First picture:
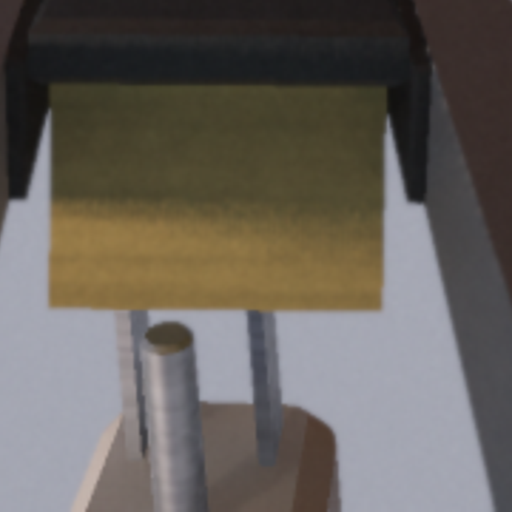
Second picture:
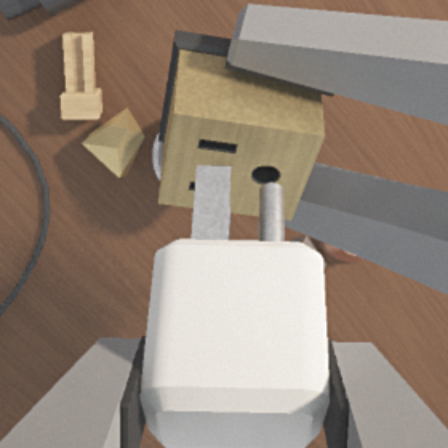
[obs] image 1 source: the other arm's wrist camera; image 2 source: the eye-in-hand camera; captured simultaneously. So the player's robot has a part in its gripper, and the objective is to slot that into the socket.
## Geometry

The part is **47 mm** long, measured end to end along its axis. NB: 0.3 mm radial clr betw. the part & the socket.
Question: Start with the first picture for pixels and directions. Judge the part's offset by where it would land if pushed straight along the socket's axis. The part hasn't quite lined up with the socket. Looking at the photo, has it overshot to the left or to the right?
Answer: It has overshot to the left.

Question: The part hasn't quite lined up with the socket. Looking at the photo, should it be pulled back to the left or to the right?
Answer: It should be pulled back to the right.

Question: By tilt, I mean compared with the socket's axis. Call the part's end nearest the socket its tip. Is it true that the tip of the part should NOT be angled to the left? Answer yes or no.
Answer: yes
